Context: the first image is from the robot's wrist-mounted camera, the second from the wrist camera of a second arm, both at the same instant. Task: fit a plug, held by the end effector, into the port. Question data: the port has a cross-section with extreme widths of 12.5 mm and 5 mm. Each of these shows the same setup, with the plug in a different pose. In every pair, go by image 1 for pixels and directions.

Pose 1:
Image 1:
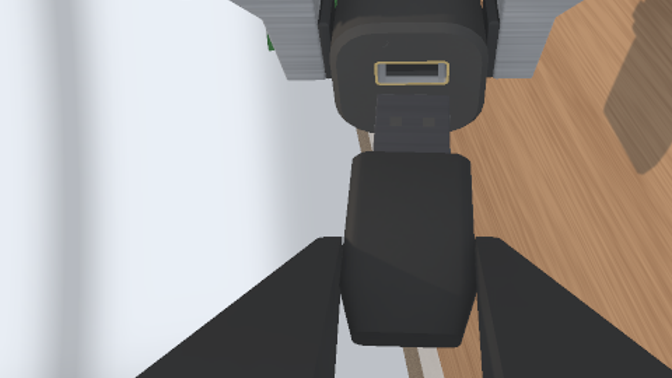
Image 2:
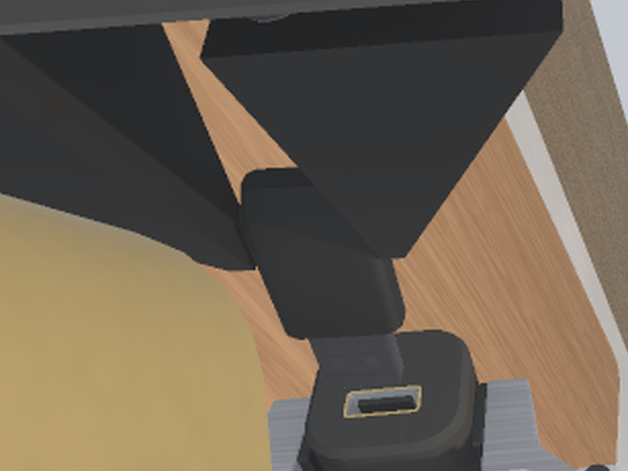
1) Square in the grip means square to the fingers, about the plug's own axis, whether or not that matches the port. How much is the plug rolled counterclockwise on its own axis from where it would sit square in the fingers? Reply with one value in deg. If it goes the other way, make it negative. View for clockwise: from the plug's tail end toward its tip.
0

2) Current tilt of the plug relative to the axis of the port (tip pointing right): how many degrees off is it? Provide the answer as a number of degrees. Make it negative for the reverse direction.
2

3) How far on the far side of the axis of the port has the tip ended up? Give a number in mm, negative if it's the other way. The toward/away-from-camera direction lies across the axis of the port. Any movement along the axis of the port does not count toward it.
-1.6

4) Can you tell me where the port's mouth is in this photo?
(411, 73)

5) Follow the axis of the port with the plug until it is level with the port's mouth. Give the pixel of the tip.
(412, 66)

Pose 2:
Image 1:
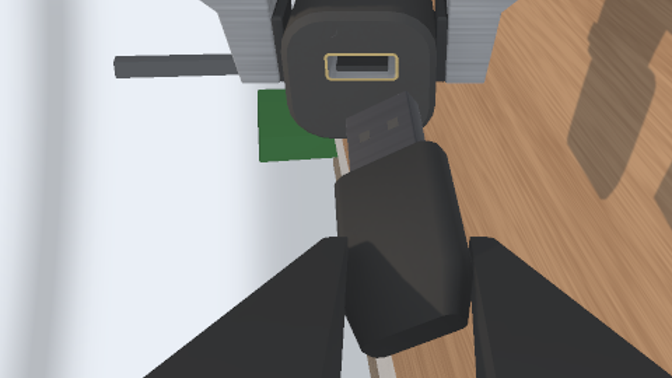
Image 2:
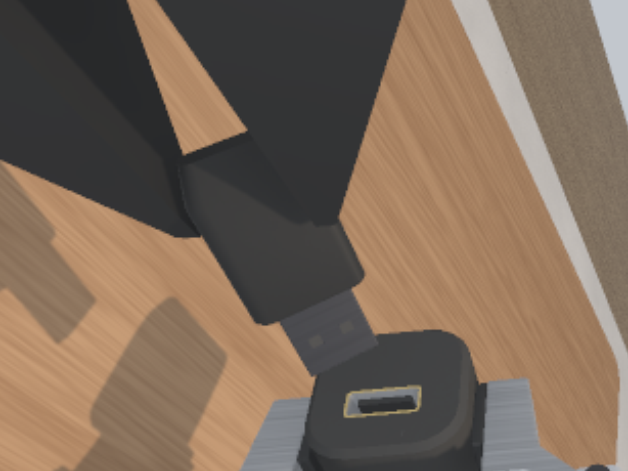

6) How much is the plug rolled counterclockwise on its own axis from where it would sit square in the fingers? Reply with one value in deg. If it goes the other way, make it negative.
28

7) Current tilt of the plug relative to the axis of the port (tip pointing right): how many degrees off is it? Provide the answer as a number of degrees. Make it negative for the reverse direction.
-9

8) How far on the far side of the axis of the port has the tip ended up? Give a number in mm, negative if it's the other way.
1.6

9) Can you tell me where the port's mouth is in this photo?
(361, 66)

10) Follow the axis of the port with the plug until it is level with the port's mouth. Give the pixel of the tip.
(383, 75)

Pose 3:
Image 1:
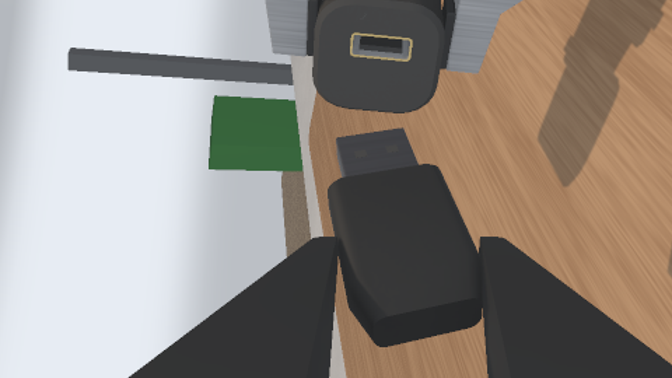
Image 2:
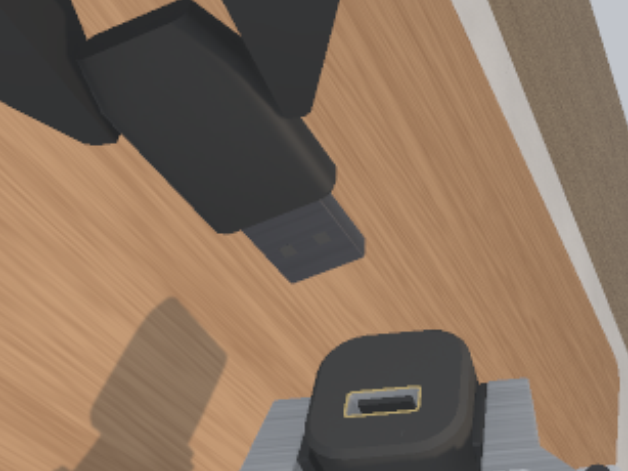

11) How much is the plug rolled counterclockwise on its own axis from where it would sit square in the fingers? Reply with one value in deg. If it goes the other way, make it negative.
0

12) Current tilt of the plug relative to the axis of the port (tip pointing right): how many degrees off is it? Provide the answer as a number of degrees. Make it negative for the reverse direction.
-14

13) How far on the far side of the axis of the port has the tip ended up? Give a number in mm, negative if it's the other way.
1.5

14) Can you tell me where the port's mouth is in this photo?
(381, 47)

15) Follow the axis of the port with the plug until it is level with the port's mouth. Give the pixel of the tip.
(377, 52)

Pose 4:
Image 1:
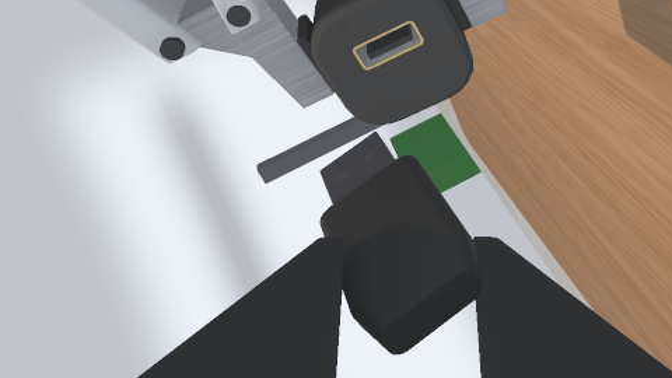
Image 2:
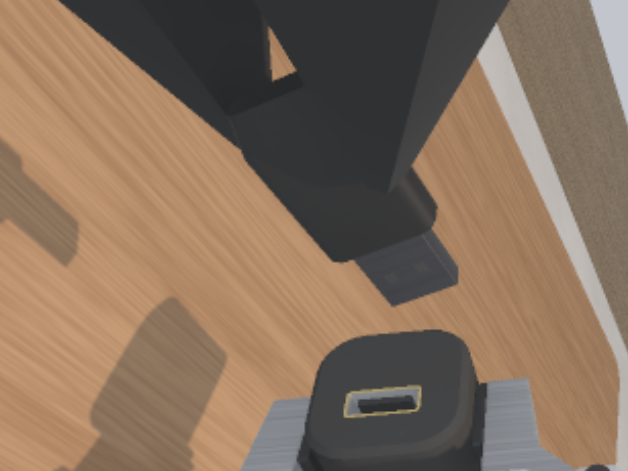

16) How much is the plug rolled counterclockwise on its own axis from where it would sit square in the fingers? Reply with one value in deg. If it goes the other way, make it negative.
30

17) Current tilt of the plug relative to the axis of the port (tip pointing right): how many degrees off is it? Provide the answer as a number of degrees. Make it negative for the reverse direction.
-15

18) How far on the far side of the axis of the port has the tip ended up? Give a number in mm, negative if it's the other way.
11.4

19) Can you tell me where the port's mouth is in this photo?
(388, 45)

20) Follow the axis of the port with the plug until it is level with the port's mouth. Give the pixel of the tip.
(353, 96)

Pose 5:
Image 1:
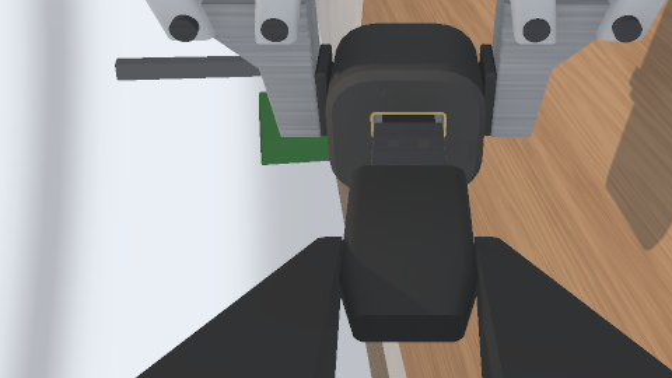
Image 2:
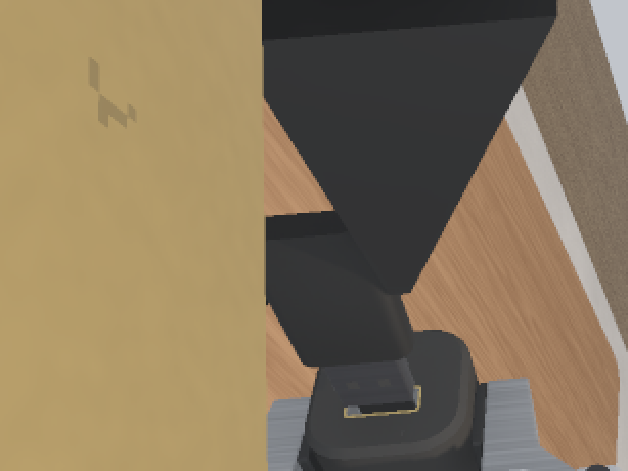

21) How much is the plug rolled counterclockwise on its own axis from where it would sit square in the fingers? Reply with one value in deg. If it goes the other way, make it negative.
0

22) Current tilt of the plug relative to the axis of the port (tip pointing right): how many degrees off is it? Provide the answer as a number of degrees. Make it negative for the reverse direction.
0

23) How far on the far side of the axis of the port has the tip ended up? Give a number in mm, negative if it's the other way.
0.0

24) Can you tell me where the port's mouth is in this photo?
(408, 125)

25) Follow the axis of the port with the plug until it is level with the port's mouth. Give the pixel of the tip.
(408, 125)
